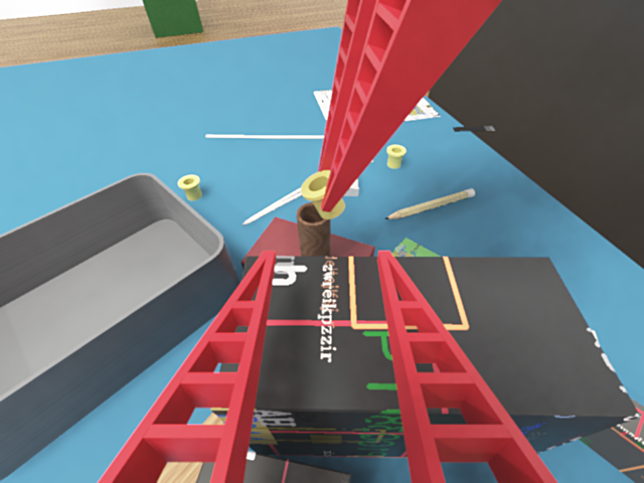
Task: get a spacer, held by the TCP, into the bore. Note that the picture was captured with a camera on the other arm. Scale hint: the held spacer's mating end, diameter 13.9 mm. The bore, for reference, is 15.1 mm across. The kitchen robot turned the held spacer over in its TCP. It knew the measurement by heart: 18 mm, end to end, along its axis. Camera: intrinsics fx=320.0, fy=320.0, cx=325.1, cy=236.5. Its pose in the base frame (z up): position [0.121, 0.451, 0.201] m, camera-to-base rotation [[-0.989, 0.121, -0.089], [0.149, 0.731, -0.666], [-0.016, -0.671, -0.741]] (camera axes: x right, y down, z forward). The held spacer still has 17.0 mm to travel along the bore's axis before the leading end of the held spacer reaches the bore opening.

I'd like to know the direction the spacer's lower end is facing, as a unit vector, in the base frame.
[-0.37, 0.06, -0.93]
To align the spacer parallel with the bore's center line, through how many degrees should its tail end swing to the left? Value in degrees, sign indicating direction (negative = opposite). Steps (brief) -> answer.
Lower end at [332, 209]
10 mm back along its center line: [324, 195]
If it were straight, that would be at [332, 194]
The difference has a component of 7.7 px to the left
At about 2.03 px/mm, that's 7.7 / 2.03 = 3.8 mm
Its tail end leans asin(3.8 / 10) = 22° that way, so its lower end points to the right
=> -22
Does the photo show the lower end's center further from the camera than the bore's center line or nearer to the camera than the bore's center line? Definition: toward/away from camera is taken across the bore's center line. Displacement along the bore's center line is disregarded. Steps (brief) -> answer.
Lower end at [332, 209], bore at [313, 213]
Gap along the axis ≈ 17.0 mm
Pushed straight in, it lands at [332, 231]
Its miss has a component of 18.9 px nearer to the camera
Scale that way ≈ 1.25 px/mm
Offset = 18.9 / 1.25 = 15.1 mm
=> Nearer
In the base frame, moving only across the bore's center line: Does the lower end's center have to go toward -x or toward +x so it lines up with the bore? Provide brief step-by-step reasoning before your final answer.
Move to the right ≈ -10.6 mm, along [-0.99, 0.12, 0.00]
Move further from the camera ≈ 15.2 mm, along [-0.12, -0.99, 0.00]
x: -10.6 × -0.99 + 15.2 × -0.12 = 8.7 mm
=> +x
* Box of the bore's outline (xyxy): [300, 204, 326, 222]
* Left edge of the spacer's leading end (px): [320, 213]
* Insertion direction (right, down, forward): [0.02, 0.67, 0.74]
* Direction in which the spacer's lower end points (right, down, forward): [0.39, 0.62, 0.68]
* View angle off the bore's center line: 47°
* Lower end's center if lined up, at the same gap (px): [311, 190]
